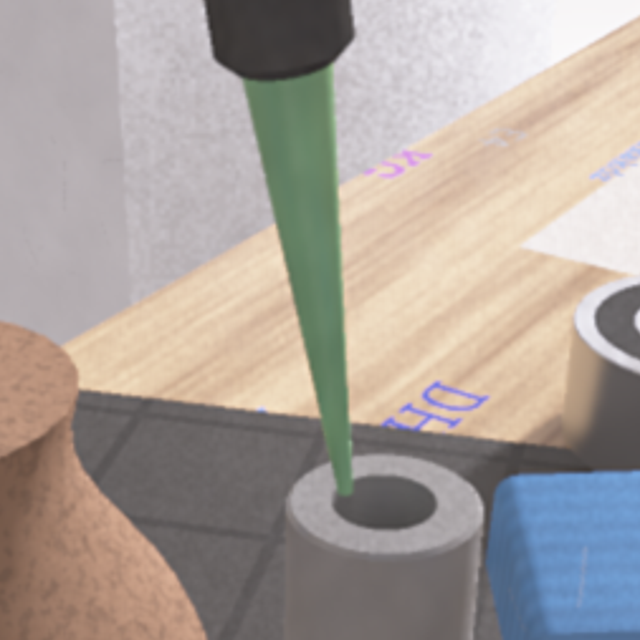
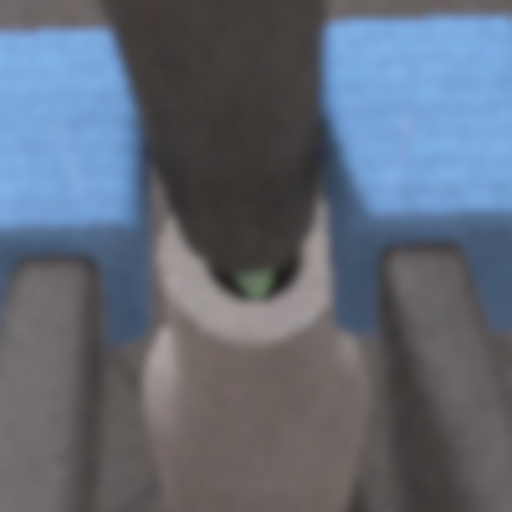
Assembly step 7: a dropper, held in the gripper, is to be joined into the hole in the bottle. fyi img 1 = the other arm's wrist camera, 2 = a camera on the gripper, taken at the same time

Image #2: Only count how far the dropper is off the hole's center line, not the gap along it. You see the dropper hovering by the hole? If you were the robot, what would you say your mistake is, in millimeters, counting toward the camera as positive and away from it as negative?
+3.8 mm
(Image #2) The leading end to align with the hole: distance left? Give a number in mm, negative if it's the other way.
0.2
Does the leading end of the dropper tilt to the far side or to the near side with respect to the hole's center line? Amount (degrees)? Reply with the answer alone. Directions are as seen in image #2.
9° to the far side
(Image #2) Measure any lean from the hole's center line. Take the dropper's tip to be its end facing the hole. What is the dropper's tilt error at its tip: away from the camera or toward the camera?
The tip is off by 9° away from the camera.
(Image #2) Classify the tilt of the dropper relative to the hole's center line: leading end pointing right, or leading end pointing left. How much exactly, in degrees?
1° right
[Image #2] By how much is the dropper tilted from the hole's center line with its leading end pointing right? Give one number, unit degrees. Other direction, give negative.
1
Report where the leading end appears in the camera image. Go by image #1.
[345, 491]
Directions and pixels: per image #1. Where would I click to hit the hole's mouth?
[384, 501]
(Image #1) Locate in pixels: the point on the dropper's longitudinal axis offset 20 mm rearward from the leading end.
[312, 249]
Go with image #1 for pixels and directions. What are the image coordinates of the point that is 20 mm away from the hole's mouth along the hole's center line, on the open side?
[394, 257]
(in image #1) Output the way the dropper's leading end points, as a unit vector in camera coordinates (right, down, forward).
[0.16, 0.79, 0.60]
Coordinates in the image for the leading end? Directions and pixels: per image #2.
[257, 291]
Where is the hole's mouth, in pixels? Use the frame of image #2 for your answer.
[254, 254]
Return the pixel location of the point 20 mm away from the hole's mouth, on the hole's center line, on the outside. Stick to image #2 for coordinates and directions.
[253, 161]
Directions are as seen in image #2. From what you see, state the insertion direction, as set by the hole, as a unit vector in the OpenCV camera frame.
[0.00, 0.39, 0.92]
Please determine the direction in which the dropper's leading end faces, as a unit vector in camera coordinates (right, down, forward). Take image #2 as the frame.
[0.02, 0.25, 0.97]
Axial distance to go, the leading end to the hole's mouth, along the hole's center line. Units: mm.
2.4 mm
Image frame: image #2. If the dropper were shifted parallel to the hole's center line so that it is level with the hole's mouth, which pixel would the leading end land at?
[257, 300]
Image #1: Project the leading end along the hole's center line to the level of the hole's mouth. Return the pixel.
[344, 517]
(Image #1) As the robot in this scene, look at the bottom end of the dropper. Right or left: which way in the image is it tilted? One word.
right
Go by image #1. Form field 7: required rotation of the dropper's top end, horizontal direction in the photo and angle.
Right, 8°
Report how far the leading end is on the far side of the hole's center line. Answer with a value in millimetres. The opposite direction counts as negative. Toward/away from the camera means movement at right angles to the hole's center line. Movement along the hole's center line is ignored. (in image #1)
-2.4
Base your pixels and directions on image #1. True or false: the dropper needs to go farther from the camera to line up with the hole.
True
